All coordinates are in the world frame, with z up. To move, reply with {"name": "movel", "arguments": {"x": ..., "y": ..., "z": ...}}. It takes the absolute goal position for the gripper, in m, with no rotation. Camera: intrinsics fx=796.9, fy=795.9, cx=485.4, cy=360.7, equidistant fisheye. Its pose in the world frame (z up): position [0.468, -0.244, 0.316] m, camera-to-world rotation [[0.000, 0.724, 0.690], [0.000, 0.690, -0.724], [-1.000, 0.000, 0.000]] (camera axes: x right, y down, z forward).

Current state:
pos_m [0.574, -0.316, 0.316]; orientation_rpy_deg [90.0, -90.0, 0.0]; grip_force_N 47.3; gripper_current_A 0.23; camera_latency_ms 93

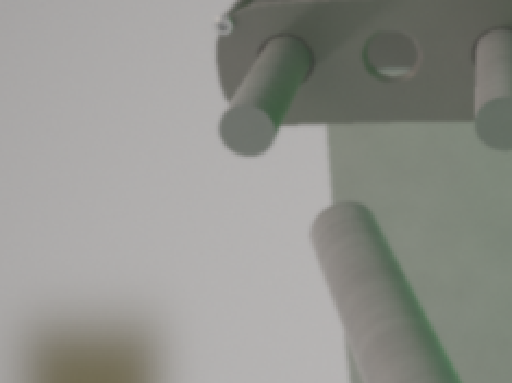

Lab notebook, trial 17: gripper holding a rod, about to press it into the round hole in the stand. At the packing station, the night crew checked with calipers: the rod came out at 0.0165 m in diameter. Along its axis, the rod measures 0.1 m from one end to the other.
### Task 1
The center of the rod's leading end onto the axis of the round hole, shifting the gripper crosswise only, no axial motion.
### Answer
{"name": "movel", "arguments": {"x": 0.565, "y": -0.316, "z": 0.313}}
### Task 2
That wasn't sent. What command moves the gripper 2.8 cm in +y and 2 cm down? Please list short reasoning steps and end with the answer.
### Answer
Now at [0.574, -0.316, 0.316]
Move by [0.000, 0.028, -0.020]
x: 0.574 + 0.000 = 0.574
y: -0.316 + 0.028 = -0.288
z: 0.316 - 0.020 = 0.296
So: {"name": "movel", "arguments": {"x": 0.574, "y": -0.288, "z": 0.296}}
